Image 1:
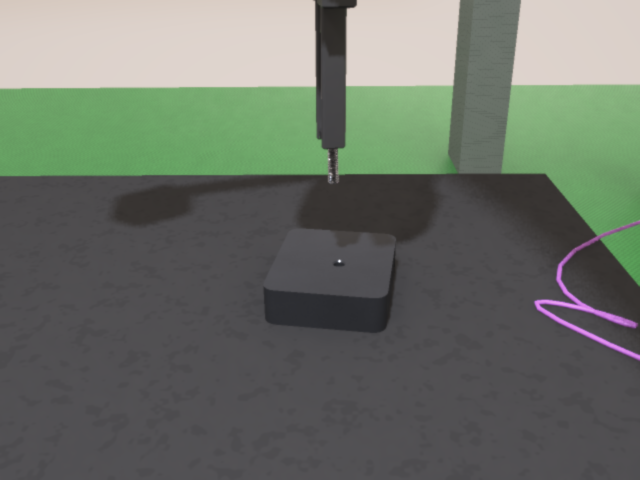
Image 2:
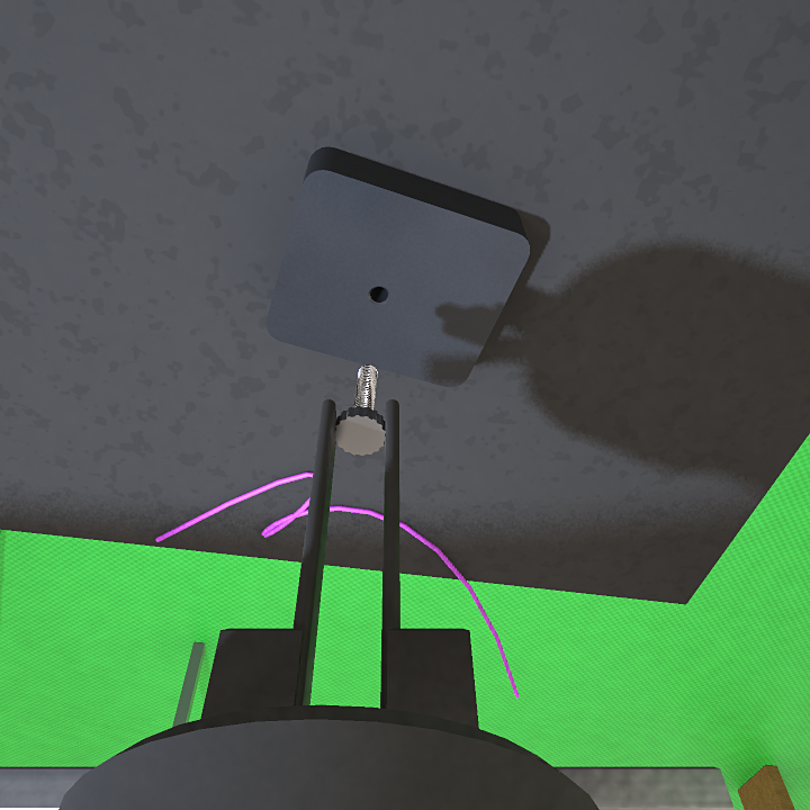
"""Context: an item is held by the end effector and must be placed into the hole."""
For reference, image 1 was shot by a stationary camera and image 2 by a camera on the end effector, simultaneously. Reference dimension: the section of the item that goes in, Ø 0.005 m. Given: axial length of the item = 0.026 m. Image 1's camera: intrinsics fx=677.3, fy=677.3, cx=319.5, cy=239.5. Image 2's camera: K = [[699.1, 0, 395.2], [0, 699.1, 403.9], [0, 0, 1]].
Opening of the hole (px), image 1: (339, 263)
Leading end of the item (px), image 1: (333, 182)
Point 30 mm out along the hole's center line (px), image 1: (339, 208)
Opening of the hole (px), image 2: (379, 295)
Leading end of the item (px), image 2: (368, 371)
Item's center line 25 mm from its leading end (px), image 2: (360, 433)
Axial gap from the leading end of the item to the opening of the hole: 45 mm
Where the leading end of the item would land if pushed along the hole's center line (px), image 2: (372, 286)
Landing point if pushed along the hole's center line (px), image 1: (333, 265)

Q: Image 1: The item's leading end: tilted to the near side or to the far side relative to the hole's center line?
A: Far side

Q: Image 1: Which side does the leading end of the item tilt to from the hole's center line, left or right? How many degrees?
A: Right, 1 degree

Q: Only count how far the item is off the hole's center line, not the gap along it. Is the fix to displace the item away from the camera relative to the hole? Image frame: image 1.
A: Yes

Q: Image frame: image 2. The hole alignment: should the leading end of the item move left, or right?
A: Right

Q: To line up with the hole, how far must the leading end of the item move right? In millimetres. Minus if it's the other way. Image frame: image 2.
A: 2

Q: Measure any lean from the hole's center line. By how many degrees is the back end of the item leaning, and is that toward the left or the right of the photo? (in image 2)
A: 2°, toward the left.

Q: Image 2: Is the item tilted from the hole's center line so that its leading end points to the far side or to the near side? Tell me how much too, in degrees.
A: Far side, 1 degree
